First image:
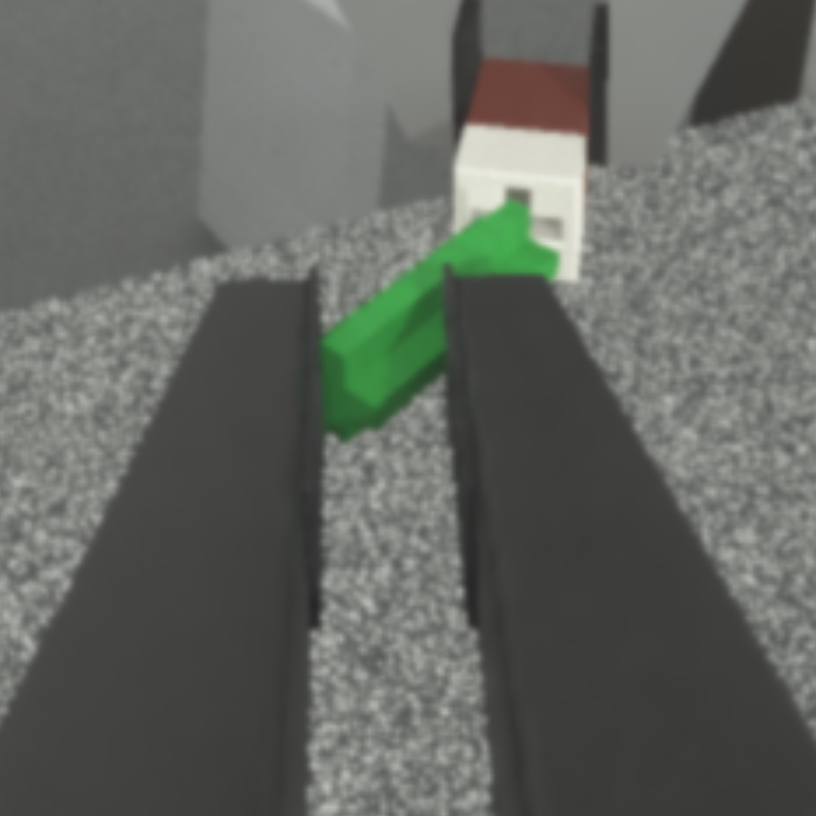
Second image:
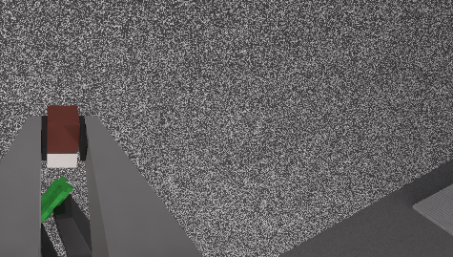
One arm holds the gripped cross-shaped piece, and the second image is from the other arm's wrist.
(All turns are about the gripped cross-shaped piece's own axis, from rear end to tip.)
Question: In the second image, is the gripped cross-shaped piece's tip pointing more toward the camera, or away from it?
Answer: Toward

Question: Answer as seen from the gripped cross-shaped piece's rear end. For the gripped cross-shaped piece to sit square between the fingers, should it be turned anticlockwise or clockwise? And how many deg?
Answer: Anticlockwise, 1°
